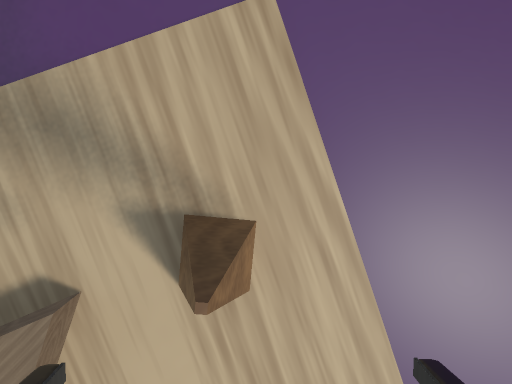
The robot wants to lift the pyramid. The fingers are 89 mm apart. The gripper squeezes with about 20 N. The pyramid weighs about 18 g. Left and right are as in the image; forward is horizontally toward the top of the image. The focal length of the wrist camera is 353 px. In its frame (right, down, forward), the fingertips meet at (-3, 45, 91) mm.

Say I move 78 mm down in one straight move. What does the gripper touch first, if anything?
Nothing
